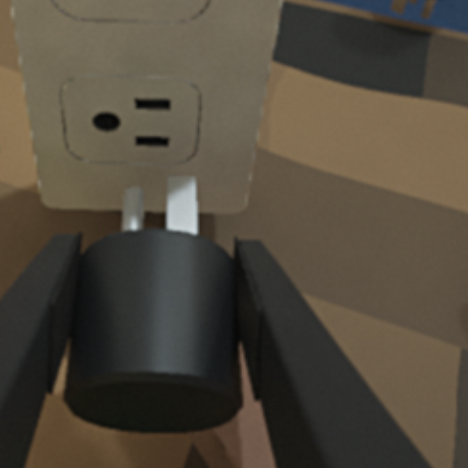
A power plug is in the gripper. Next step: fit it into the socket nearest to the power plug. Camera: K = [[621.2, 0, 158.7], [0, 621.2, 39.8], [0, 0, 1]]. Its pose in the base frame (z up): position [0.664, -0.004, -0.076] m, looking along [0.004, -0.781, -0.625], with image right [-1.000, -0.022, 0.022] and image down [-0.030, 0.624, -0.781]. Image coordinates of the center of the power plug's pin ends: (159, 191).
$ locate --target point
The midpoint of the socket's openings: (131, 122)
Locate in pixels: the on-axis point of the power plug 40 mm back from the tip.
(153, 371)
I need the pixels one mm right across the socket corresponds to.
4.2
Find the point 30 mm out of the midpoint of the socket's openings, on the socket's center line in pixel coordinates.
(122, 231)
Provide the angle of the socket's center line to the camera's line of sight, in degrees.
46°
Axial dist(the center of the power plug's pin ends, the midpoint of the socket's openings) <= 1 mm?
No
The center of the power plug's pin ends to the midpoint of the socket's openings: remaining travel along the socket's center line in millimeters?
10.4 mm
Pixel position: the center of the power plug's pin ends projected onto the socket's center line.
(128, 156)
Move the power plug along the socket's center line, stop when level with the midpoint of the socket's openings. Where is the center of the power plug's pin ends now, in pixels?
(160, 158)
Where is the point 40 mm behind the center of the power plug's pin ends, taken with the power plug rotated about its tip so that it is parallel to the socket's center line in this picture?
(154, 364)
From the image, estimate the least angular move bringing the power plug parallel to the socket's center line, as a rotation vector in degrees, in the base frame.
[5, 0, 0]
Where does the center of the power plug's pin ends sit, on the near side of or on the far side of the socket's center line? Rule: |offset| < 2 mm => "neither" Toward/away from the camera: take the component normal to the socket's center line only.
Far side
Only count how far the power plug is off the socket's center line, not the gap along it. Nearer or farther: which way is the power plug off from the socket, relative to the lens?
Farther
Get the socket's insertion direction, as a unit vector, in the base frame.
[0.00, -1.00, 0.00]
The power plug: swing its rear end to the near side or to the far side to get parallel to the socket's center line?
Near side
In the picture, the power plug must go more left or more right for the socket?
More left
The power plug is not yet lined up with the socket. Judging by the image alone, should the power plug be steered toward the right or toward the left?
Toward the left
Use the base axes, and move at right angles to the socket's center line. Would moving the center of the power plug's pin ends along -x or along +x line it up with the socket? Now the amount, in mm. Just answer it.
+x, 7.2 mm
